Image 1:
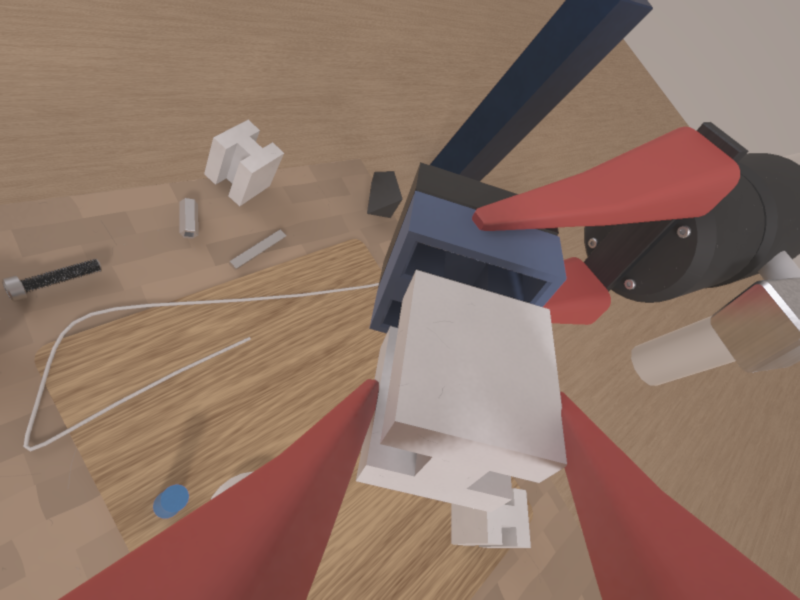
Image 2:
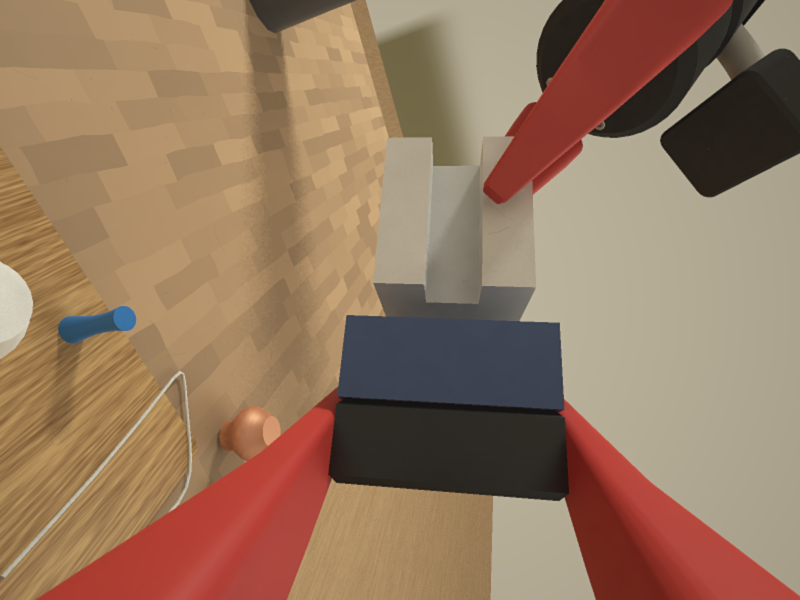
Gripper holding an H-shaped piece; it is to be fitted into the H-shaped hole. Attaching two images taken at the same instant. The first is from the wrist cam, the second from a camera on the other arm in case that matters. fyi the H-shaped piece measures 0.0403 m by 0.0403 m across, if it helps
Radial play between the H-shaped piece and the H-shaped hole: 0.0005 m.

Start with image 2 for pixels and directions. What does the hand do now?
It's lined up and straight, so guide it straight in.
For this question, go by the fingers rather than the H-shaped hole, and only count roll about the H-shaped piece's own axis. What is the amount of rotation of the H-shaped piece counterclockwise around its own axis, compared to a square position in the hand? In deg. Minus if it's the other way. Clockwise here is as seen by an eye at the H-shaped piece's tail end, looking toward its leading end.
-21
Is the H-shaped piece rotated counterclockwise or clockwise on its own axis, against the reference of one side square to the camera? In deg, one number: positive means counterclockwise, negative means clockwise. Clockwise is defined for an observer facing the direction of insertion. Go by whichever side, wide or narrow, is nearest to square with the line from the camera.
0
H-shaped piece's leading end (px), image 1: [457, 330]
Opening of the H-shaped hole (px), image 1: [457, 306]
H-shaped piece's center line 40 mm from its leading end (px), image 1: [451, 452]
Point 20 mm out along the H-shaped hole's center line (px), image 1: [455, 356]
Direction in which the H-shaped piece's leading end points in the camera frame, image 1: [0.13, -0.75, 0.65]
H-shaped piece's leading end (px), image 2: [451, 311]
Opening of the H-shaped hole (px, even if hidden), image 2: [449, 345]
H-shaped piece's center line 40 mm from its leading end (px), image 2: [455, 193]
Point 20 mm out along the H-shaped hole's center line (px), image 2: [451, 280]
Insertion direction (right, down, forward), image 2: [-0.07, 0.94, -0.34]
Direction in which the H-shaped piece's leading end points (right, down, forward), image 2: [-0.07, 0.94, -0.34]
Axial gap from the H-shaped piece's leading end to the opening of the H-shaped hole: 0.0103 m
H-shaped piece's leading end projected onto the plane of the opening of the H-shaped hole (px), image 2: [450, 345]
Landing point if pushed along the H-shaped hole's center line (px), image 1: [458, 305]
